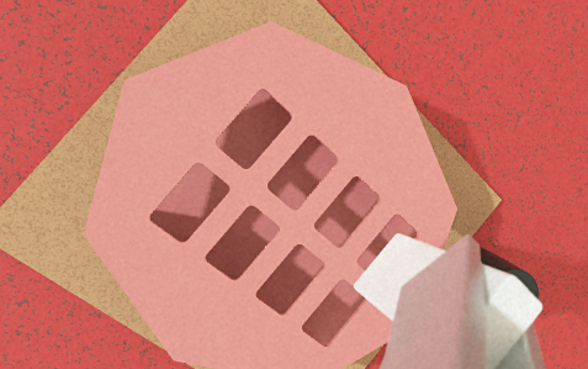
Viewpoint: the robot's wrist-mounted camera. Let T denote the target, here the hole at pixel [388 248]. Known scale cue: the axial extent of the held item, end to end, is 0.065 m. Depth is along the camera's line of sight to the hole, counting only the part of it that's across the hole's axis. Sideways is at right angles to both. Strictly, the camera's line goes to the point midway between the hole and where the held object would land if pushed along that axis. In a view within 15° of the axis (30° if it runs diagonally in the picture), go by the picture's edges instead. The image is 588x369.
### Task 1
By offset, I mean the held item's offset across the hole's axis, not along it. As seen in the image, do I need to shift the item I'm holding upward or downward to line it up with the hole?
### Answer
upward
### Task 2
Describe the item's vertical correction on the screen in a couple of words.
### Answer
Move it up
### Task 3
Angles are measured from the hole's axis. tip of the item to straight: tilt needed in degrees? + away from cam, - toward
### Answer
+2°
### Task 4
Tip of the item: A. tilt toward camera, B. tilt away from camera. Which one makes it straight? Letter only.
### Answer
B
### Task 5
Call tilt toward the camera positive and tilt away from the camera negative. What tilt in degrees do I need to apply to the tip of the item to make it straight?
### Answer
-2°
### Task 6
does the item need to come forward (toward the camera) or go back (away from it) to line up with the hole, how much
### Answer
back, 5 mm
